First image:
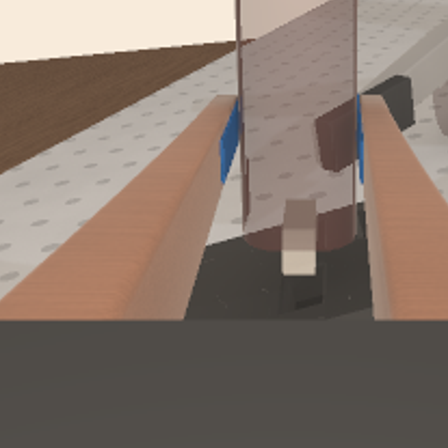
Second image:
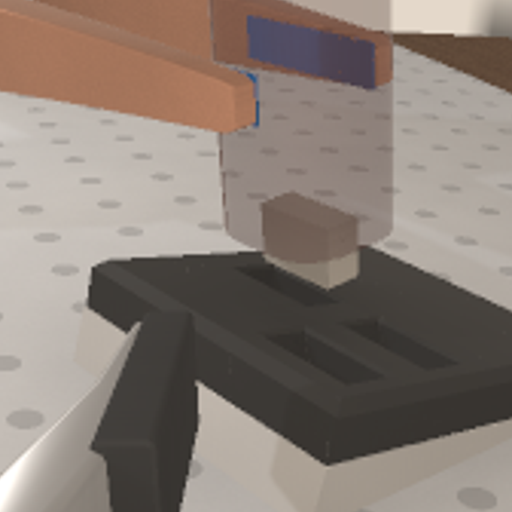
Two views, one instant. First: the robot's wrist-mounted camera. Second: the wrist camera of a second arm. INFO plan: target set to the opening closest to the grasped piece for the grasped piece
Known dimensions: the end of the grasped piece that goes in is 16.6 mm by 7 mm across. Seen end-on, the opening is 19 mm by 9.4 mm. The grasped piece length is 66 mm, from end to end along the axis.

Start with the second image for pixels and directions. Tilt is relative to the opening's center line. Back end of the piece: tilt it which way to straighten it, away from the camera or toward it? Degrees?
Away from the camera, 11°

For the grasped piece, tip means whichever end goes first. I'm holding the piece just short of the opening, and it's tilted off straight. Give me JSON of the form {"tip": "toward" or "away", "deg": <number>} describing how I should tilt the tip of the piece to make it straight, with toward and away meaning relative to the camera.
{"tip": "toward", "deg": 11}

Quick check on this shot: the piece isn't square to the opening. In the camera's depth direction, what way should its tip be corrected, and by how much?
Toward the camera, 11°

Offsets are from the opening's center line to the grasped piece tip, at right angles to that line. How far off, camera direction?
4 mm too close to the camera.

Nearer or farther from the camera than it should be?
nearer

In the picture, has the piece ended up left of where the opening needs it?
No

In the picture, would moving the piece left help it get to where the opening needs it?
Yes

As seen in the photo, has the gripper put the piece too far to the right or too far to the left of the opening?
It has put it too far to the right.

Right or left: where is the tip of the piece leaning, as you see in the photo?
right

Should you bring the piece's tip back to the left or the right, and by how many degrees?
The left, 13°

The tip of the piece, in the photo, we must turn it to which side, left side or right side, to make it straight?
left
